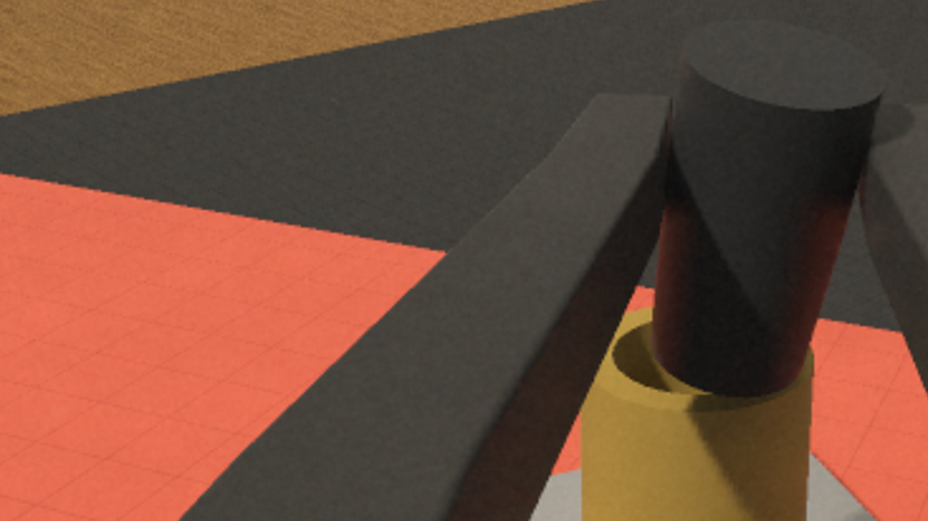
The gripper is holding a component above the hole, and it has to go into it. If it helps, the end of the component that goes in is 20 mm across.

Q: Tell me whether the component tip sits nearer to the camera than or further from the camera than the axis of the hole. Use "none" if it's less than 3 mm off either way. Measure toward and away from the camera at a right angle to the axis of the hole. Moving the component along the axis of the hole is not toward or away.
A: Nearer
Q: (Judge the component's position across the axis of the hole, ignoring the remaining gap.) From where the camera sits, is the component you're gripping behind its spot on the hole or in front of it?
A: In front
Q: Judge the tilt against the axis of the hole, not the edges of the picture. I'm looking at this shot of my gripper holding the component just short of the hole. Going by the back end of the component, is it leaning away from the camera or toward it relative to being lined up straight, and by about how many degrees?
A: Toward the camera, 8.7°
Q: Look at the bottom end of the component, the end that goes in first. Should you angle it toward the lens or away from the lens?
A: toward
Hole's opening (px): (697, 353)
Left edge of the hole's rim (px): (612, 351)
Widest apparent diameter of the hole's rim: 170 px
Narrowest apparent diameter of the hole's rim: 79 px
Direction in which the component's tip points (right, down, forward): [-0.17, 0.88, 0.45]
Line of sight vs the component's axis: 54.7 deg
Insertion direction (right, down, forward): [-0.03, 0.95, 0.32]
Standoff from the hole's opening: 5 mm
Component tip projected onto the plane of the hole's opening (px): (726, 388)
